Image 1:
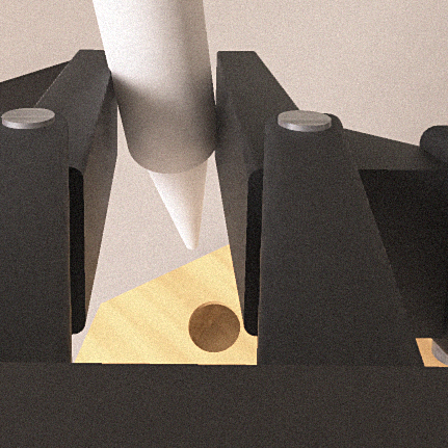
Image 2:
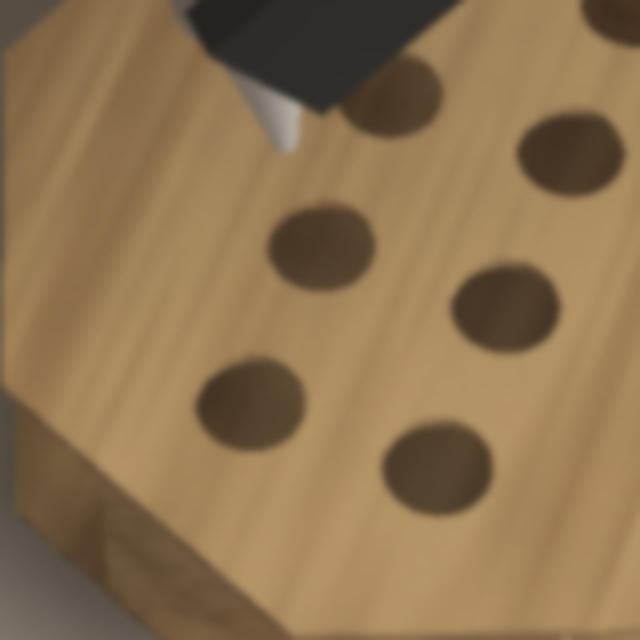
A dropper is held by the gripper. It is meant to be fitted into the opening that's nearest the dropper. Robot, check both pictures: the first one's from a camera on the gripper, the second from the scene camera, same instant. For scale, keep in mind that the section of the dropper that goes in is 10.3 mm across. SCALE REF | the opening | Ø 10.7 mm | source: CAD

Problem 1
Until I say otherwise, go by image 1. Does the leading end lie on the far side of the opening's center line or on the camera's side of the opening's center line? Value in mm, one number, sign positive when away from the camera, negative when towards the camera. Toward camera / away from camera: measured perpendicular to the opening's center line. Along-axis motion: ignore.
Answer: -3.4

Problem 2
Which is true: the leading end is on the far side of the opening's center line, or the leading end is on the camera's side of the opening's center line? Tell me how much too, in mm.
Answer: 3.4 mm to the camera's side

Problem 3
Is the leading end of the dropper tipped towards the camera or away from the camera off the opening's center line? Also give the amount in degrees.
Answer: 7° towards

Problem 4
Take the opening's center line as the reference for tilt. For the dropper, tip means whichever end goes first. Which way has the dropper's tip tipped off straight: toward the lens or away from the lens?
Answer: Toward the lens, by 7°.

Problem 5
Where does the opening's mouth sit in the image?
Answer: [214, 326]

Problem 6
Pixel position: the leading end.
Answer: [192, 244]

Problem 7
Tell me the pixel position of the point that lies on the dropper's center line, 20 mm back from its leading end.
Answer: [177, 165]

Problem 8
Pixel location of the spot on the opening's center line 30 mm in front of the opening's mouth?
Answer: [200, 262]

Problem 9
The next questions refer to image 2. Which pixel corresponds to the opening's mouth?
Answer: [250, 403]

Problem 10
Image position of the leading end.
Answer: [284, 143]

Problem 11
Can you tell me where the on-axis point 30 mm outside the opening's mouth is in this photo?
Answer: [249, 239]

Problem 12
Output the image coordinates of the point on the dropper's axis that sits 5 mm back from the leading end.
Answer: [277, 114]

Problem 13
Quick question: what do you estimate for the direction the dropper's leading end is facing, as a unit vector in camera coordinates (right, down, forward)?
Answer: [0.18, 0.48, 0.86]

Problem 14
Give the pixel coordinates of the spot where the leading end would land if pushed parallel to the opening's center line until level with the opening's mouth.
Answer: [283, 391]

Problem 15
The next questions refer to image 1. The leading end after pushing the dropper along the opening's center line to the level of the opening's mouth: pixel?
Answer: [214, 342]
